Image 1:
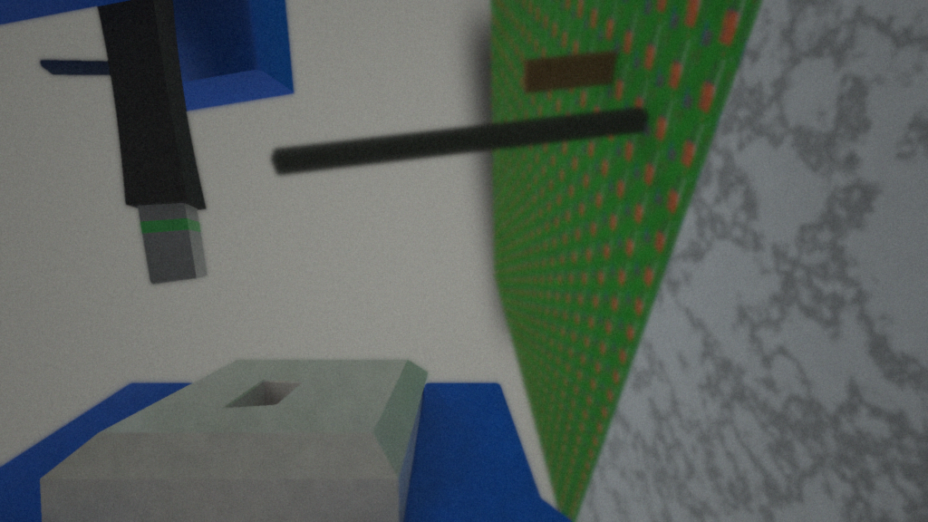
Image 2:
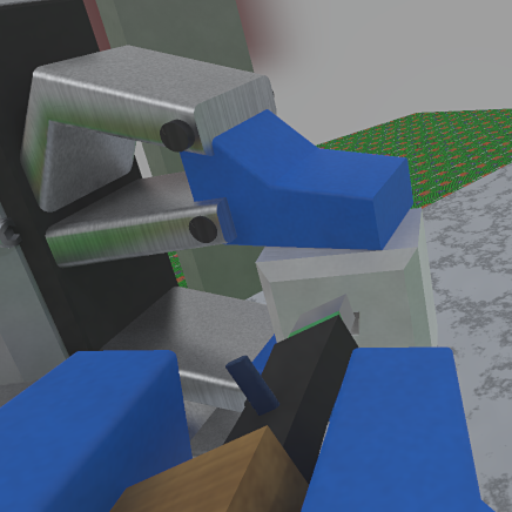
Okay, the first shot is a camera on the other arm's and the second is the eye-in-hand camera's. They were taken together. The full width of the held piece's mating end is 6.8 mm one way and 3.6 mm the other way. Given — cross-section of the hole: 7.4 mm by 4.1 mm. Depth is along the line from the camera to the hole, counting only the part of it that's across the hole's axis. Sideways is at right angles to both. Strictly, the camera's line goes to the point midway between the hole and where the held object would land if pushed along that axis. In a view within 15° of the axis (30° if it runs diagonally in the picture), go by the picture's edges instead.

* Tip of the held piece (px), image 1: [182, 280]
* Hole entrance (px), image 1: [267, 392]
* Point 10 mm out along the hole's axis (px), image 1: [265, 289]
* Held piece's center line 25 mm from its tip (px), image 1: [141, 29]
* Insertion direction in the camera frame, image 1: [0.00, 1.00, 0.05]
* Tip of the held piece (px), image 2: [330, 314]
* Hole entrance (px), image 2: [337, 325]
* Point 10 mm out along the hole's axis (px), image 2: [324, 371]
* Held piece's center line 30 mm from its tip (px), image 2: [246, 503]
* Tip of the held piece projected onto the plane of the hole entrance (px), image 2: [344, 270]
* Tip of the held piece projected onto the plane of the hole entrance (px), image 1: [185, 382]

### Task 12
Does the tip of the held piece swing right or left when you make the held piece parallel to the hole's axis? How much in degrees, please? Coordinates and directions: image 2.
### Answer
Left, 3°

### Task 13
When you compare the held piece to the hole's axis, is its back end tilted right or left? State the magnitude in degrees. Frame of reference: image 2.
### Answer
Left, 3°

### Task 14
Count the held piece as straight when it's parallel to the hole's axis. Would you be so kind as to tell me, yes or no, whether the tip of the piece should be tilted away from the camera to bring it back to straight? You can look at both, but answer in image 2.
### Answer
No

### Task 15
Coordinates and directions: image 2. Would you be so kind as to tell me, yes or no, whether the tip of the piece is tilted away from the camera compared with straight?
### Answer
Yes

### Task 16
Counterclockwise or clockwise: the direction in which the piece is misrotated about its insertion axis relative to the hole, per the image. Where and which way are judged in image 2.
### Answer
counterclockwise

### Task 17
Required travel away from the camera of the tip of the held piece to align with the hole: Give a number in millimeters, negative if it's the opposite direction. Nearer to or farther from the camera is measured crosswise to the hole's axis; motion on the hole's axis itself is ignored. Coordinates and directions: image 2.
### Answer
10

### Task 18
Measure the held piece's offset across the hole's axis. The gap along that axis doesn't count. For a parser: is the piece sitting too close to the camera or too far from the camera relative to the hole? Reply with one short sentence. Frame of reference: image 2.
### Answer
It is too close to the camera.
